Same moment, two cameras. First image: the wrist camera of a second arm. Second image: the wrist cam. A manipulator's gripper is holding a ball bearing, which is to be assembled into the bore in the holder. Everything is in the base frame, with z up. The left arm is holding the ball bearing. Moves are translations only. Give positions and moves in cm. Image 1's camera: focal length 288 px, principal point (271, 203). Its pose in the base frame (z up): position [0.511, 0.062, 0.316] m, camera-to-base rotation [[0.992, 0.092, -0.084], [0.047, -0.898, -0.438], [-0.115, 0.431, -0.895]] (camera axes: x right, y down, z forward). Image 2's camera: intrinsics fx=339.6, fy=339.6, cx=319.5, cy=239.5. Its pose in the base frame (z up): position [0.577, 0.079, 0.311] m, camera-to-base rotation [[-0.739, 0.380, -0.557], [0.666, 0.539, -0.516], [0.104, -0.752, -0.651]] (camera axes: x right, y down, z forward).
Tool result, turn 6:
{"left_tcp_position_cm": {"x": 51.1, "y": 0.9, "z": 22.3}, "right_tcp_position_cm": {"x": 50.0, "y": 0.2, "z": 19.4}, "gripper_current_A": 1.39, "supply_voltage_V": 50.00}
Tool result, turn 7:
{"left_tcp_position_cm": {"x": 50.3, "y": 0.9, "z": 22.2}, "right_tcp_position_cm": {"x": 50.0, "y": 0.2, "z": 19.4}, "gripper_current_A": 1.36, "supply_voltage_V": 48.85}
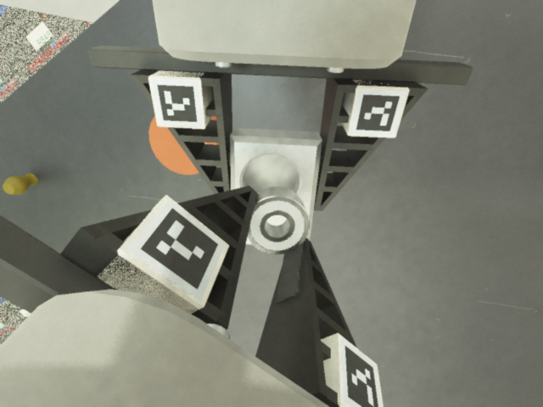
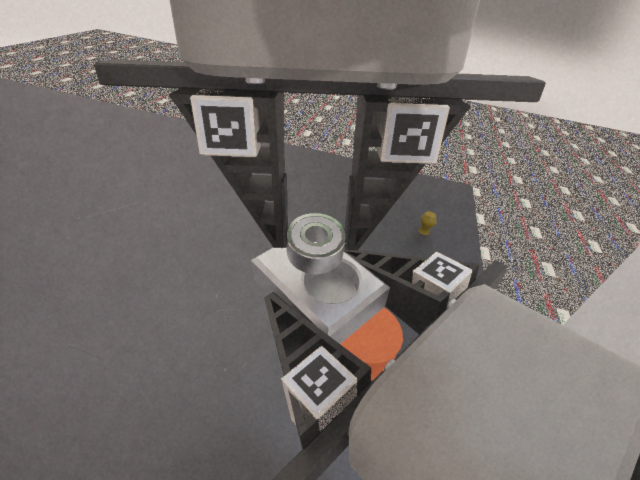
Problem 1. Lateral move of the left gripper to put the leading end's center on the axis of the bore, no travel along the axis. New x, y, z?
{"x": 50.0, "y": 1.7, "z": 22.2}
